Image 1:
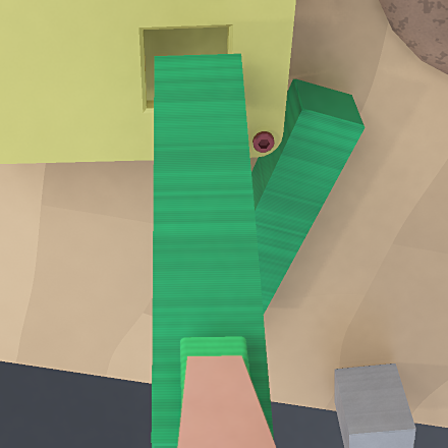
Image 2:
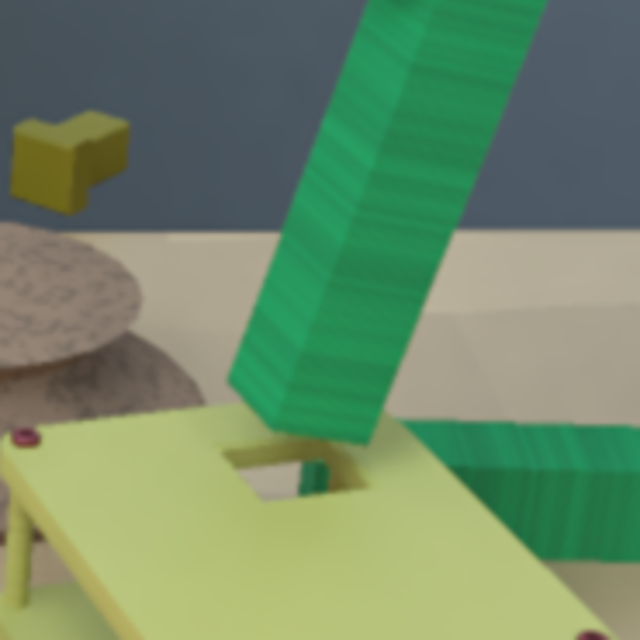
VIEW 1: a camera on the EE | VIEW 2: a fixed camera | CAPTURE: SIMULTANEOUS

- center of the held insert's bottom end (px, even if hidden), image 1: (197, 87)
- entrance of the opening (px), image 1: (186, 70)
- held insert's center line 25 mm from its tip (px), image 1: (199, 159)
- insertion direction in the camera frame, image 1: [0.02, -0.68, 0.73]
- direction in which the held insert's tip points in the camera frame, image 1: [0.01, -0.85, 0.52]
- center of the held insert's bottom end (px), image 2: (295, 415)
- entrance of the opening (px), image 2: (296, 465)
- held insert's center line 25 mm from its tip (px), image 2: (341, 296)
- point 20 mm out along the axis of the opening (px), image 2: (306, 371)
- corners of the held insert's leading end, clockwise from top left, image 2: (227, 384), (319, 399), (364, 446), (271, 431)
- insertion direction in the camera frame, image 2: [0.00, 0.87, 0.50]
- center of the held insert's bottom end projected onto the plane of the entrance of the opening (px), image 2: (290, 459)
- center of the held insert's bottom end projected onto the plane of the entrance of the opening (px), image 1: (195, 70)

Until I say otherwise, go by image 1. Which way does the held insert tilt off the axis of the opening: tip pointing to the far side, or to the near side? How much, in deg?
15.7 degrees to the near side

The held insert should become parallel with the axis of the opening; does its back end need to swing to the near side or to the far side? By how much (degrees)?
15.7 degrees to the near side

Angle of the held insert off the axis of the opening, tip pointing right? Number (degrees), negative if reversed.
1.1

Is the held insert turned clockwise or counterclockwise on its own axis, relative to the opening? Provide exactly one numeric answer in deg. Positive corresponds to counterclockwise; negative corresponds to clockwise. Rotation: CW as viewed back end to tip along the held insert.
0.0

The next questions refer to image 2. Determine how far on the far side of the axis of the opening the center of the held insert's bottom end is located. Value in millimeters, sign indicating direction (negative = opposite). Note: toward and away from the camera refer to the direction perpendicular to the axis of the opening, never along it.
2.4

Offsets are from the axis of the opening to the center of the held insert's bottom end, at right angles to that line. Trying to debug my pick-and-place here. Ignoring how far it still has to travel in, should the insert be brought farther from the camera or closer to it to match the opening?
Closer

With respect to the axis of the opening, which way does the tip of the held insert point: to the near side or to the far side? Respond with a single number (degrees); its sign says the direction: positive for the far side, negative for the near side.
-7.1
